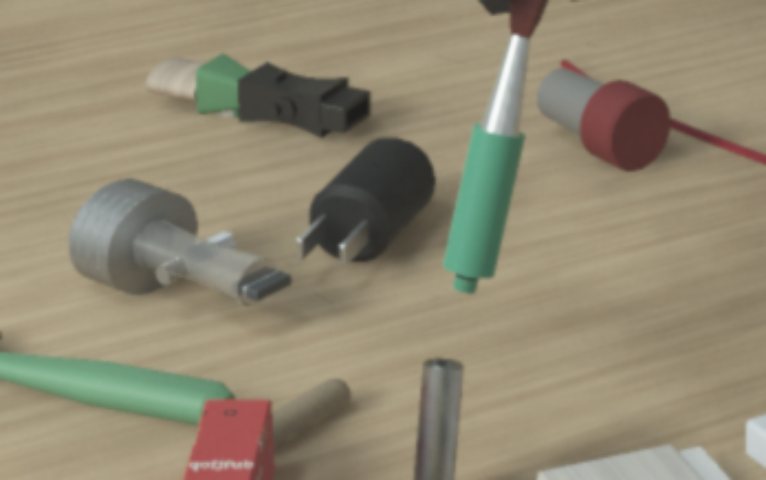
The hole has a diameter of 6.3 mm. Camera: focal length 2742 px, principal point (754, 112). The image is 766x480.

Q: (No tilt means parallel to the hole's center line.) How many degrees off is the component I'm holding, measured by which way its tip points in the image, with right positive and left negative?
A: -7.4°

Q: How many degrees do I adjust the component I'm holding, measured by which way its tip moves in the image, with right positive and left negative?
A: 7.4°

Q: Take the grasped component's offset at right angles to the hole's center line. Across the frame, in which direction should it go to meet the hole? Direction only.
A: left

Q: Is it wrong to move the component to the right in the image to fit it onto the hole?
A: Yes
